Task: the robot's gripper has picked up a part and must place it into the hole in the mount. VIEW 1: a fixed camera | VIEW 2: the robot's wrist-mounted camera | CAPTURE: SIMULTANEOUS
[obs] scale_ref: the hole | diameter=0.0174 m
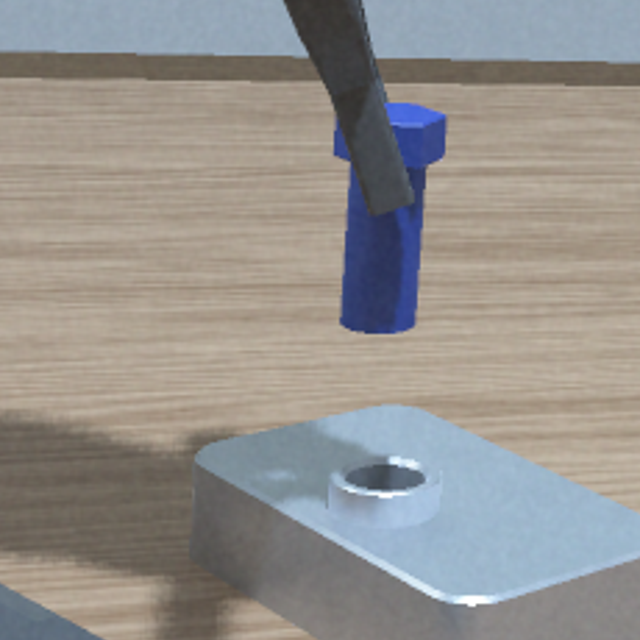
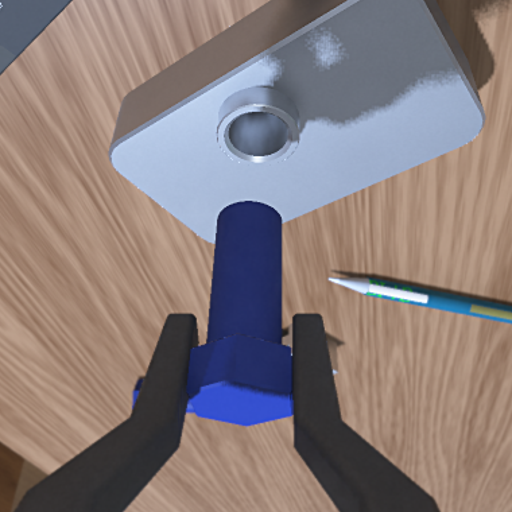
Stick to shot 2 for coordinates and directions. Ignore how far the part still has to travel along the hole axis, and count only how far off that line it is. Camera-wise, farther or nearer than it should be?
Nearer

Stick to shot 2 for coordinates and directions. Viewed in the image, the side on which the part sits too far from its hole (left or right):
Left
